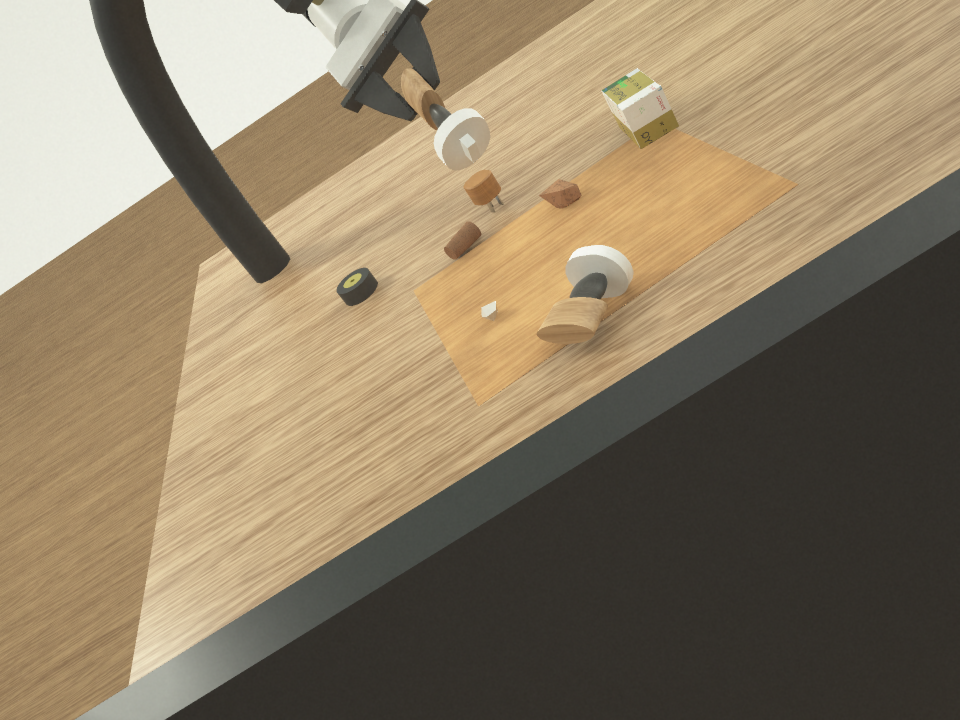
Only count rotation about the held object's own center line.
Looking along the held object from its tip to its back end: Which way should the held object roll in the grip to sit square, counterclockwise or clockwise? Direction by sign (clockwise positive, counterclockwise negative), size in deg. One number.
-27.1
